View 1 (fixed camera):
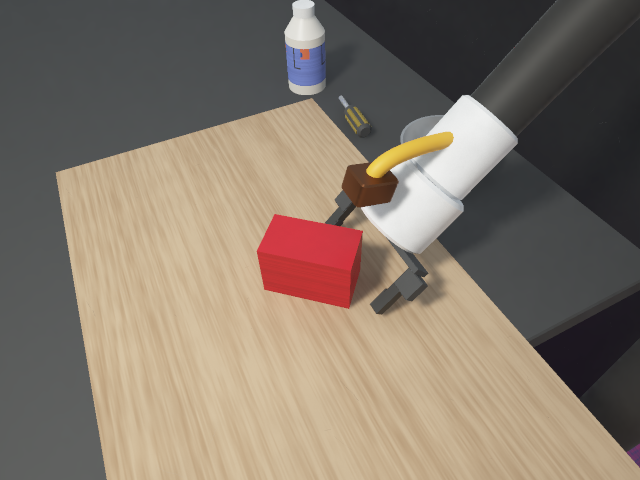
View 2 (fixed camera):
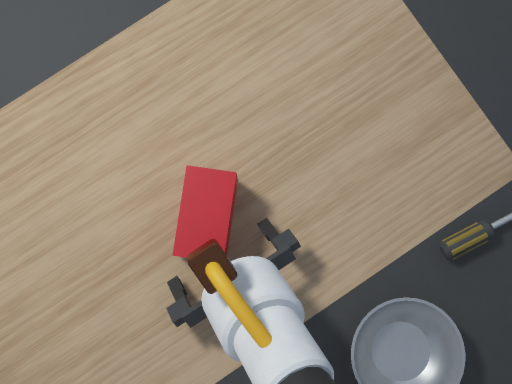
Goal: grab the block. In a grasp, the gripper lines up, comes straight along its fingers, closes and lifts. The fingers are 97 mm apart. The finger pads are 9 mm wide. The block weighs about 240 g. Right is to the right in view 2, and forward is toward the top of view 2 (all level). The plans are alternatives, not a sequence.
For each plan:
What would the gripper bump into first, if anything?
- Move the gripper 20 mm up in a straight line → Nothing
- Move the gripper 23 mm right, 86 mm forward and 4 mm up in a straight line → The block
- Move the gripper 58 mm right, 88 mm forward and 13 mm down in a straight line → The block
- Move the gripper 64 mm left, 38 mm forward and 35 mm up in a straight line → The block
